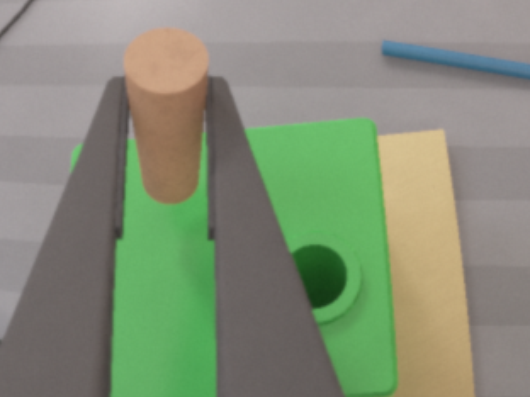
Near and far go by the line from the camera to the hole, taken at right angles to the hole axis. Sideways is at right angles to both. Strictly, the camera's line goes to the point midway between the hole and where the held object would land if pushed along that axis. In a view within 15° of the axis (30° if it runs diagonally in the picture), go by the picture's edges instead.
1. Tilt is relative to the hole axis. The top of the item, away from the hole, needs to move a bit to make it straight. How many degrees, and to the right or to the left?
15° to the left
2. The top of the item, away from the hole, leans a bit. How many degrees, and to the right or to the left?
15° to the right
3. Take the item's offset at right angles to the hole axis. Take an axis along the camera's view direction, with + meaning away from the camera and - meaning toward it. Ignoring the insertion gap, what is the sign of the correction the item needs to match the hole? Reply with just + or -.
-
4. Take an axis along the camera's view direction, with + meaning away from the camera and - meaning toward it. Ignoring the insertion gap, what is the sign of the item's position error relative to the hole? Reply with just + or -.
+
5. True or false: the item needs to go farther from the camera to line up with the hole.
False
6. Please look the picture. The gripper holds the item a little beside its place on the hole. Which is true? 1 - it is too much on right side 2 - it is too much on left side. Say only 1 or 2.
2
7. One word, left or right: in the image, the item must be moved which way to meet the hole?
right
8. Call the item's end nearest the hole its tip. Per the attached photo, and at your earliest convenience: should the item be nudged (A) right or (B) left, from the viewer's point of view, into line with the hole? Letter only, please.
A
